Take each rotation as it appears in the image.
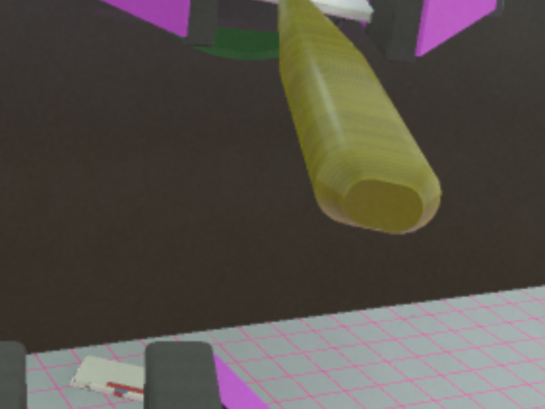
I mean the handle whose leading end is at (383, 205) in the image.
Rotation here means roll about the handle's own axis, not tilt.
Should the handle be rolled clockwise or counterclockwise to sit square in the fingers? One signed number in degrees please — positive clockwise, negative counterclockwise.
-7
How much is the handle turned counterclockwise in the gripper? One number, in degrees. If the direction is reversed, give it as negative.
-7
